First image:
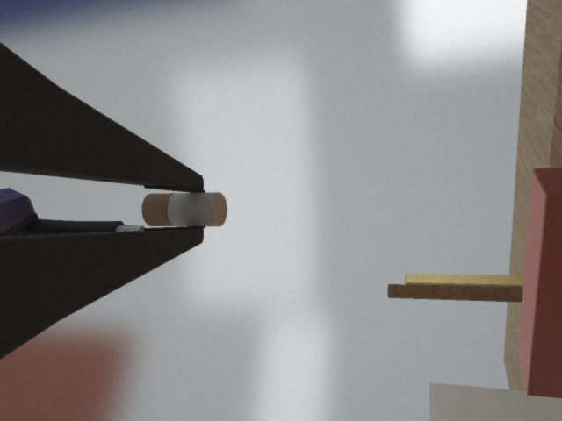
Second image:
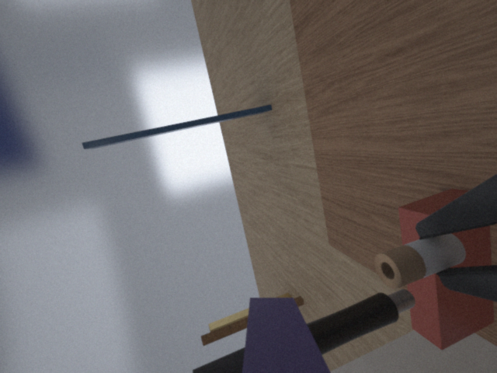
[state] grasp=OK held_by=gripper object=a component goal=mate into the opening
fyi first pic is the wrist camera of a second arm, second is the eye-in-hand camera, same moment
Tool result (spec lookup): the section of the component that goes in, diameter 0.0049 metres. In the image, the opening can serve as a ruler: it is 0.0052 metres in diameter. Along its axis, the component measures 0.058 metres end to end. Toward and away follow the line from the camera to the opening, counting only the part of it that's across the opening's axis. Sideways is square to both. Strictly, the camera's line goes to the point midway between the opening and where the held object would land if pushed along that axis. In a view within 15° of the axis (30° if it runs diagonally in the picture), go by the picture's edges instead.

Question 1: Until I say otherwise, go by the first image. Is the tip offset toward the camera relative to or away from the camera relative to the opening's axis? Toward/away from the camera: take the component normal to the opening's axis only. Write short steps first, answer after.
The first image: tip at (142, 233), opening at (151, 209)
The second image: tip at (407, 297), opening at (387, 271)
Let g be the gap along the axis, d the offset away from the first image's camera, and s the offset downward in the first image
s ≈ 7.5 mm
In the first image it looks 2.8 mm out along the axis: 0.82 g - 0.57 d + 0.02 s = 2.8
In the second image it looks -1.3 mm out along the axis: 0.83 g + 0.55 d + 0.09 s = -1.3
Solving: g = 0.4 mm, d = -4.1 mm
Final answer: toward
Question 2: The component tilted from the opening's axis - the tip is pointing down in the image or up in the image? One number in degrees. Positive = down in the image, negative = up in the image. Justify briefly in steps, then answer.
Tip at (142, 233)
30 mm back along its center line: (56, 230)
If it were straight, that would be at (65, 232)
The difference has a component of 2.0 px up in the image
At about 3.07 px/mm, that's 2.0 / 3.07 = 0.7 mm
Its back end leans asin(0.7 / 30) = 1° that way, so its tip points down in the image
Final answer: 1
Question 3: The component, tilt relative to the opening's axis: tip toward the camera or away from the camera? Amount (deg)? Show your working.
Tip at (142, 233)
30 mm back along its center line: (56, 230)
If it were straight, that would be at (65, 232)
The difference has a component of 9.4 px toward the camera
At about 2.41 px/mm, that's 9.4 / 2.41 = 3.9 mm
Its back end leans asin(3.9 / 30) = 7° that way, so its tip points away from the camera
Final answer: away, 7 deg
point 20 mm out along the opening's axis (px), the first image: (100, 210)
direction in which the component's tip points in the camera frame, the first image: [0.98, 0.02, -0.19]
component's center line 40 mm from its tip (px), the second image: (277, 354)
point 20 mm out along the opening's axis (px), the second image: (327, 293)
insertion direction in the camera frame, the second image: [0.94, -0.24, 0.24]
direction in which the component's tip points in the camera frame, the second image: [0.92, -0.17, 0.35]
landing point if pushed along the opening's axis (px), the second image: (408, 297)
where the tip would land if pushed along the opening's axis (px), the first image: (143, 233)
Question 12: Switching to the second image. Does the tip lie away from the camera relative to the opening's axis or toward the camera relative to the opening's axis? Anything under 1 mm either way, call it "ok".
toward
